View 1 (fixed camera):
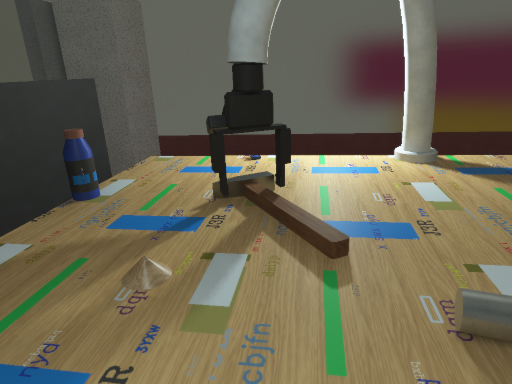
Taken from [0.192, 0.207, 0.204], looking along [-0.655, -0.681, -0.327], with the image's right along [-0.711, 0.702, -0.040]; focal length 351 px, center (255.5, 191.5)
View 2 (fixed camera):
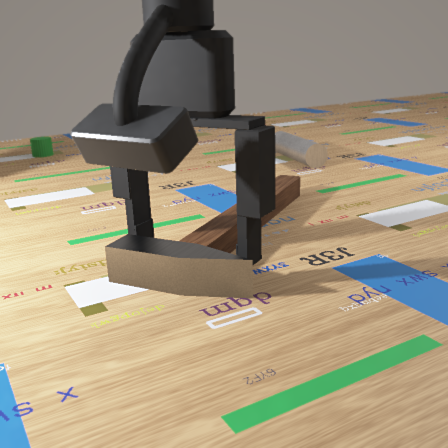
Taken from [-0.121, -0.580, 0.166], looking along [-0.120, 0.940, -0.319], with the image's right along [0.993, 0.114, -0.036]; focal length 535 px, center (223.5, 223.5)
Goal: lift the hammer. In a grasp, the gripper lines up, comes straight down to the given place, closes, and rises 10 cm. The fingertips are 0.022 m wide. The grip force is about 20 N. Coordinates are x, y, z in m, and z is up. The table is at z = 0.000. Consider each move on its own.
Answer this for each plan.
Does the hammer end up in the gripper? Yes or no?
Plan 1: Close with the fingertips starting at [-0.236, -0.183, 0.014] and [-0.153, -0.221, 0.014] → Yes
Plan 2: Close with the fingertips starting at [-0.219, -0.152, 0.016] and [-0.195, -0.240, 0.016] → No
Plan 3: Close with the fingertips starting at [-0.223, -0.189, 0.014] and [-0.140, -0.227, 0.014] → Yes
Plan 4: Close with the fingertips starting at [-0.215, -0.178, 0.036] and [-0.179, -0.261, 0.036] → No
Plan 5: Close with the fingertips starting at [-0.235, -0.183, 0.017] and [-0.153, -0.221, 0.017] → Yes
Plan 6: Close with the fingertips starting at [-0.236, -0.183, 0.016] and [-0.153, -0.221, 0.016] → Yes
